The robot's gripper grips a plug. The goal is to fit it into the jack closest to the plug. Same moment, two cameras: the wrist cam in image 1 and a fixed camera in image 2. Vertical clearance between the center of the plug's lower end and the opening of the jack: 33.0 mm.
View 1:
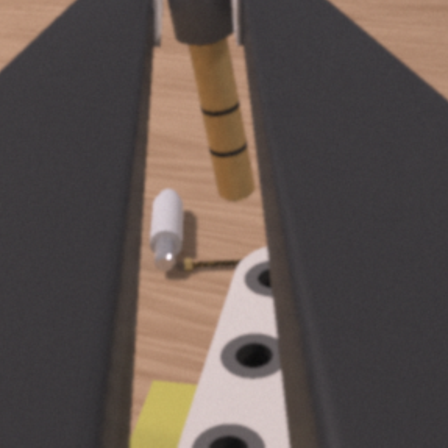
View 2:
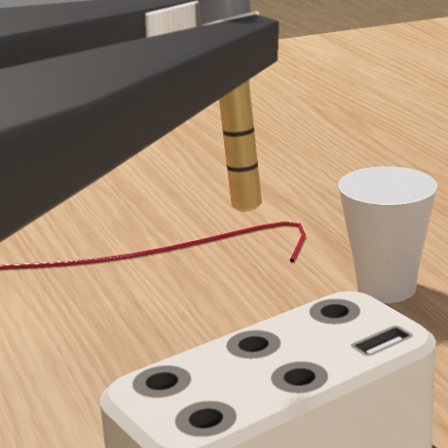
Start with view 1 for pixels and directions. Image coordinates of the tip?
[237, 194]
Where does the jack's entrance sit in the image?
[253, 355]
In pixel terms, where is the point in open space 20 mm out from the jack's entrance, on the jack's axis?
[244, 260]
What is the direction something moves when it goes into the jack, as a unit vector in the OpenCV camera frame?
[0.12, 0.94, 0.33]
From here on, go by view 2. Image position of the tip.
[247, 207]
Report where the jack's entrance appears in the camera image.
[253, 344]
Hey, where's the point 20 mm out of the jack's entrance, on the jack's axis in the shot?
[249, 263]
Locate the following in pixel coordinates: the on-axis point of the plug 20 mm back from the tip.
[236, 115]
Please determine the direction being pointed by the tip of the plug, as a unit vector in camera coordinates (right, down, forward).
[0.05, 0.93, 0.36]
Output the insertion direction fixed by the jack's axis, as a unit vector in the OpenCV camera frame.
[-0.02, 0.92, 0.40]
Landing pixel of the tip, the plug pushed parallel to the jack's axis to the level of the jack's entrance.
[253, 344]
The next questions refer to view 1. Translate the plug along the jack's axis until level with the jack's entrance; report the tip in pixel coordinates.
[253, 355]
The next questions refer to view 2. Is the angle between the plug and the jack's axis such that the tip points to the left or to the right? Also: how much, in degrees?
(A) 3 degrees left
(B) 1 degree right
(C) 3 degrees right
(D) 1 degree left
C
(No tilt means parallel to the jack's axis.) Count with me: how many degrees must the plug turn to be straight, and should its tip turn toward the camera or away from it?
3 degrees, away from the camera.
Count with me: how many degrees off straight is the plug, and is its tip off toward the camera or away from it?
3 degrees, toward the camera.
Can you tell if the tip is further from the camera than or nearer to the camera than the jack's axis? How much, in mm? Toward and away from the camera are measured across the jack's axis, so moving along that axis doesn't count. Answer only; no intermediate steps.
0.0 mm
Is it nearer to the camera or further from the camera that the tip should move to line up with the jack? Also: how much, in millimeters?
0.0 mm
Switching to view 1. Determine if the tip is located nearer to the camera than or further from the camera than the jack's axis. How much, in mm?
0.0 mm
